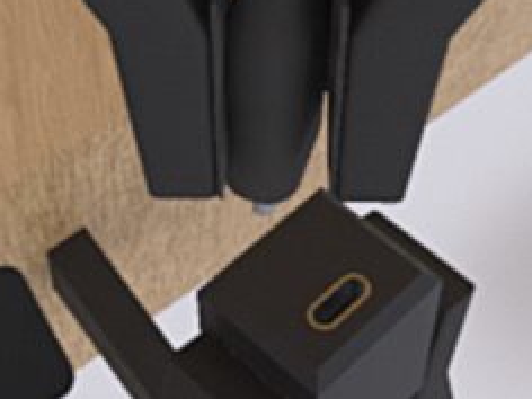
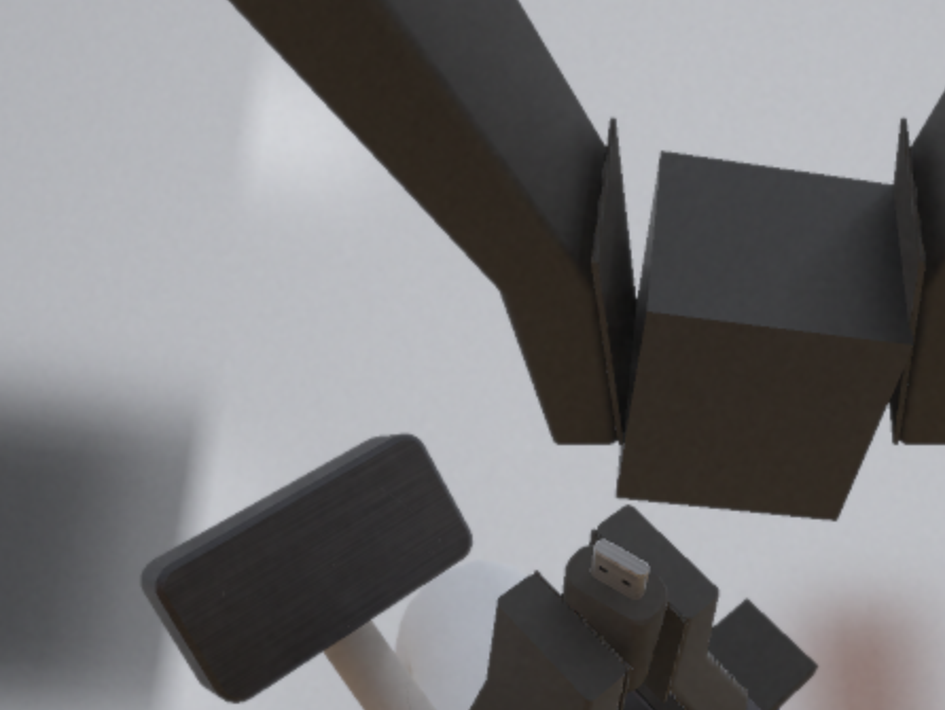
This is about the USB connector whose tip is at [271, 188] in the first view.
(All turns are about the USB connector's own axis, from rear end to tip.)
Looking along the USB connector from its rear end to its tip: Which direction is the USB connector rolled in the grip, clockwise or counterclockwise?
clockwise
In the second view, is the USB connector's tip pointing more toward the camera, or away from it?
toward
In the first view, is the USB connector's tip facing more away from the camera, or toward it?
away
